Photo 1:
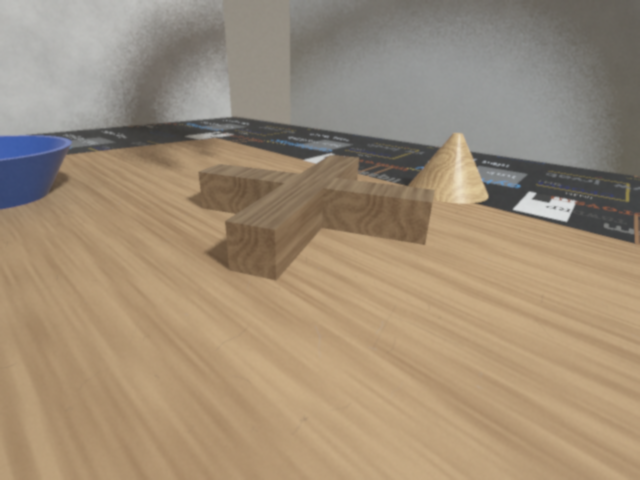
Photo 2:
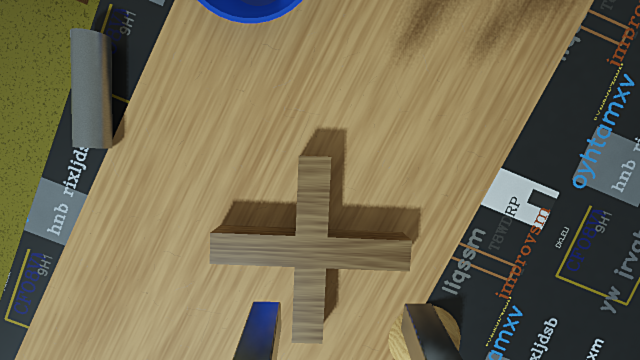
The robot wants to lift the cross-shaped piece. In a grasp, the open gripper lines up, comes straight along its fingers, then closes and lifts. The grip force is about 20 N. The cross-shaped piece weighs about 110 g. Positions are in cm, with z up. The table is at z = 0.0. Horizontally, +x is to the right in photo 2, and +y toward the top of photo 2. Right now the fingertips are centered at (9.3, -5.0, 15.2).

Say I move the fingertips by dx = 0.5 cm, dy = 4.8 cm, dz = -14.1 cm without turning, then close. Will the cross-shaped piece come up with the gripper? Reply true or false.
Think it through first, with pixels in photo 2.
Open fingertips: (307, 164) and (360, 165)
Their height above the table: 1.1 cm
Way in: a finger hits the cross-shaped piece at (297, 178).
Answer: false

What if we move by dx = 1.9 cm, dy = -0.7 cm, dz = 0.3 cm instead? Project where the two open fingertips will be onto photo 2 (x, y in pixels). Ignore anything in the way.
(334, 340) and (458, 341)

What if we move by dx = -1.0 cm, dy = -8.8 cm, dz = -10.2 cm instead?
(285, 356) and (345, 356)

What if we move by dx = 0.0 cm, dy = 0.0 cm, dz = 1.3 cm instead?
(276, 337) and (414, 338)

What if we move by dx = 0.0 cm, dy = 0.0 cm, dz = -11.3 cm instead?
(299, 232) and (358, 233)

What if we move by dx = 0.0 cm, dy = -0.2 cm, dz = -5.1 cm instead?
(292, 265) and (374, 266)

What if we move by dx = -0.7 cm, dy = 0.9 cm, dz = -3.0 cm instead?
(272, 260) and (368, 261)
